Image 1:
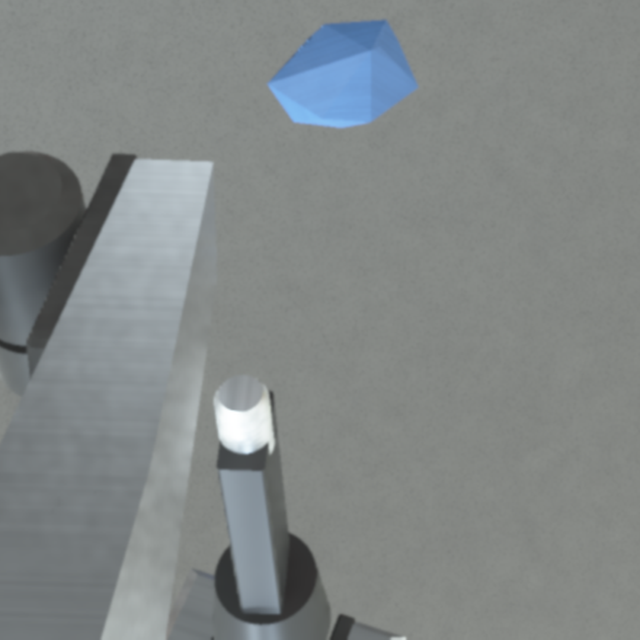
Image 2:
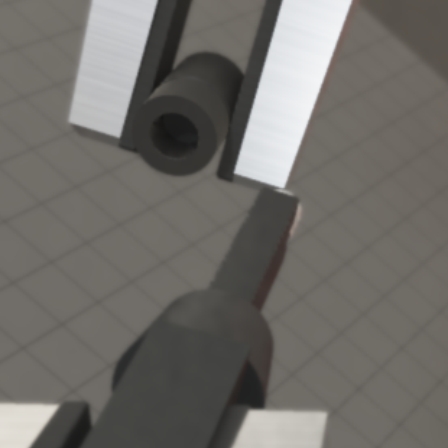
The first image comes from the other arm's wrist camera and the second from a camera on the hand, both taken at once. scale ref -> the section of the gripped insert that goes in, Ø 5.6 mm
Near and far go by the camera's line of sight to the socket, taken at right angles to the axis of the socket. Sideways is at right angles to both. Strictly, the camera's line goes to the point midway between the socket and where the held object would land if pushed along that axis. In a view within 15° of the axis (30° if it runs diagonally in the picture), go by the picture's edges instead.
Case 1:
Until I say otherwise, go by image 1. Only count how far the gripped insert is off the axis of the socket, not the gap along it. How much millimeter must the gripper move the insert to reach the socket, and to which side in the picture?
16.2 mm to the left
